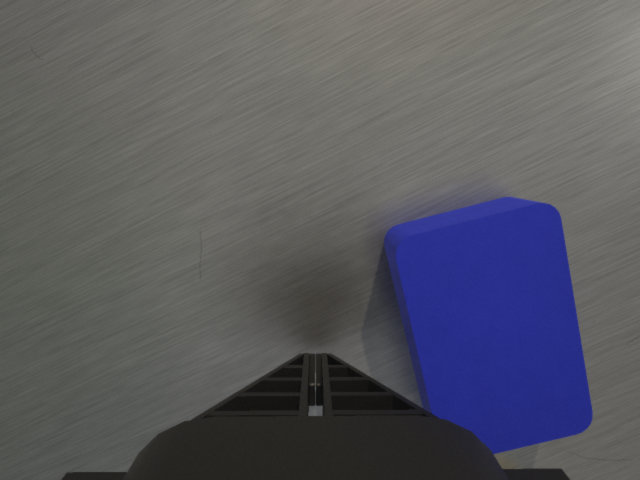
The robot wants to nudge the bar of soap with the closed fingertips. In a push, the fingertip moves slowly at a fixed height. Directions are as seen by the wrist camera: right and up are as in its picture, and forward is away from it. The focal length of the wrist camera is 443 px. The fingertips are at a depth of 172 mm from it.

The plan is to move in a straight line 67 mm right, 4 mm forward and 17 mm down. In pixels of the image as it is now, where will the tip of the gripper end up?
(484, 403)

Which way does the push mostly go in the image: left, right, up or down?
right

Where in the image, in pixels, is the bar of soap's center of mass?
(484, 325)

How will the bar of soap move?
It slides, and turns counterclockwise by about 35° (seen from above).

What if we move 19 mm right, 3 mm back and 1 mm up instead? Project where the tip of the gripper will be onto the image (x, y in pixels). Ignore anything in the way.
(365, 363)
